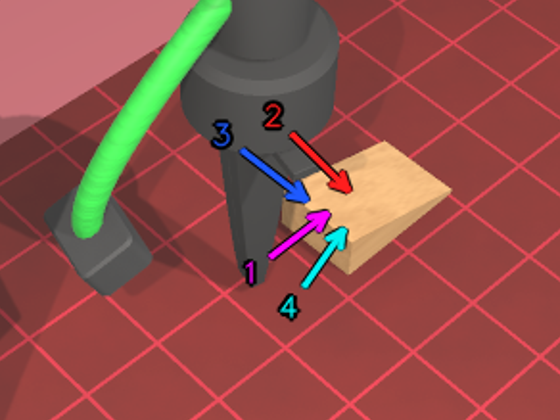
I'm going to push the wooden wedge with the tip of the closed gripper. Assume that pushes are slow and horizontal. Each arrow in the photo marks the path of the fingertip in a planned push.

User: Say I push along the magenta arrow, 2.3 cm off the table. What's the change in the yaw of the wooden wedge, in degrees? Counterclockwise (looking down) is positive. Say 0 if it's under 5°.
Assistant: 0

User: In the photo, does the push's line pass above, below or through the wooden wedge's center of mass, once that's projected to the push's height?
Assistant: Through it

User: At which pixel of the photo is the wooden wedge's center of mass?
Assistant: [354, 207]

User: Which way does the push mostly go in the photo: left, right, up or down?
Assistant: right
